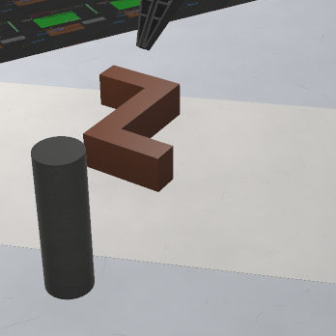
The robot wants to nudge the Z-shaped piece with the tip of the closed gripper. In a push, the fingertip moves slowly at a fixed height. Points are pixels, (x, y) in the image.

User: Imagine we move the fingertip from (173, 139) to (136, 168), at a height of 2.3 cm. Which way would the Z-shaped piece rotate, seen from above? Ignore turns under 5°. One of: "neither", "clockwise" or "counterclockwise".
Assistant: clockwise
